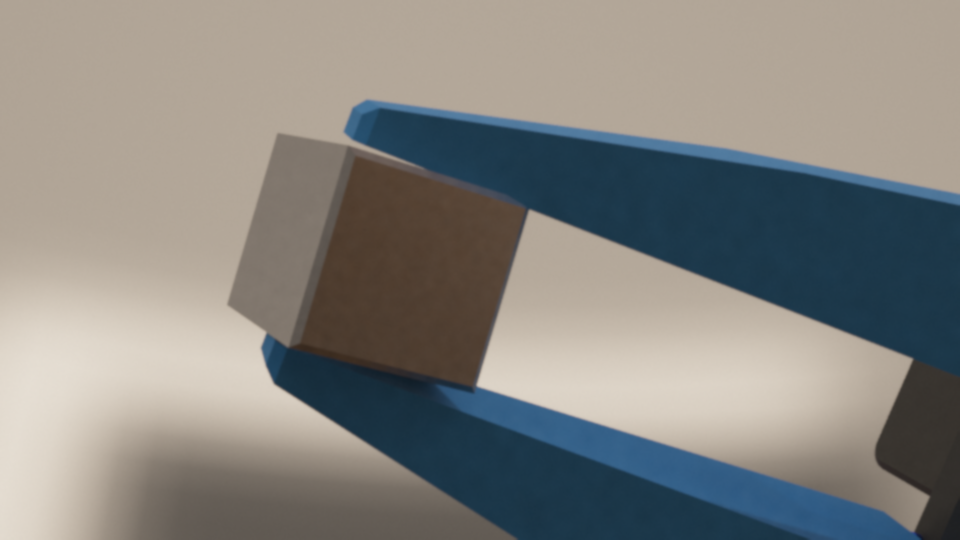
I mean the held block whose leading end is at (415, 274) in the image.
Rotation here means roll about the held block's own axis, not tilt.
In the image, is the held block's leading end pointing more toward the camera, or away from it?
toward
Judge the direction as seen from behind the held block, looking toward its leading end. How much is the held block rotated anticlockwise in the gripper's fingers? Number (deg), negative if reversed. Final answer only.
-3
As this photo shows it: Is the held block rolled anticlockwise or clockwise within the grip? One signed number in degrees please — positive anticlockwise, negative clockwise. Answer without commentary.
3
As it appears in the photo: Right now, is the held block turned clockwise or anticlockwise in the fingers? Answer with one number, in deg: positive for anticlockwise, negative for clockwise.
3
